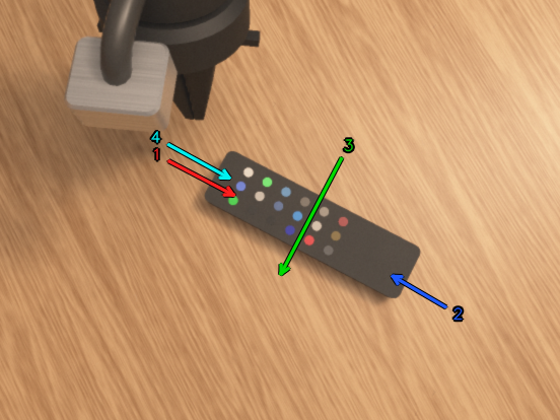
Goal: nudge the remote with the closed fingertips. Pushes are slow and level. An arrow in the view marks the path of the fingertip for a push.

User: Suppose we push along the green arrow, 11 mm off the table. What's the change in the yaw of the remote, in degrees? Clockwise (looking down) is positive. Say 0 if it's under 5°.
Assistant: -37
